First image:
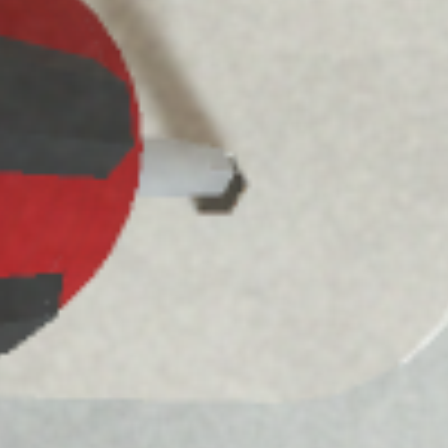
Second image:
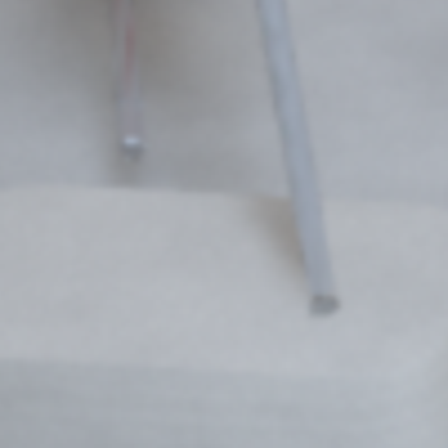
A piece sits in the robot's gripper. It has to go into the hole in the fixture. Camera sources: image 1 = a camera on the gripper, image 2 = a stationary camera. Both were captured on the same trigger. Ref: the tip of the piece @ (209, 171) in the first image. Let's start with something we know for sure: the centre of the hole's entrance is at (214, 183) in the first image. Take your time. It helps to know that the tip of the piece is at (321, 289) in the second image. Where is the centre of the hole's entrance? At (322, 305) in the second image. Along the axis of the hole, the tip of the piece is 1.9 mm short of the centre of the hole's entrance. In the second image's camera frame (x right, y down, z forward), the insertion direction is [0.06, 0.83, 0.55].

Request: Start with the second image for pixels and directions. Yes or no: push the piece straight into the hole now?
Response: No. Move the piece 0.7 mm to the near side. Then slide it straight in.
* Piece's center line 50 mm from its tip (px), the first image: (40, 156)
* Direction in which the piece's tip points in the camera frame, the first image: [-0.01, 0.12, 0.99]
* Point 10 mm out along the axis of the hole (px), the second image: (312, 236)
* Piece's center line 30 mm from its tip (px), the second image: (283, 75)
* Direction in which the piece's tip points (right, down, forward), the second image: [0.08, 0.83, 0.55]
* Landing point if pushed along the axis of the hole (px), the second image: (323, 302)
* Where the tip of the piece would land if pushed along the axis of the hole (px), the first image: (213, 172)

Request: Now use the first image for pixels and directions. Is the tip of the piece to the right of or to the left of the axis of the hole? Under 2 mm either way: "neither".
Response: neither
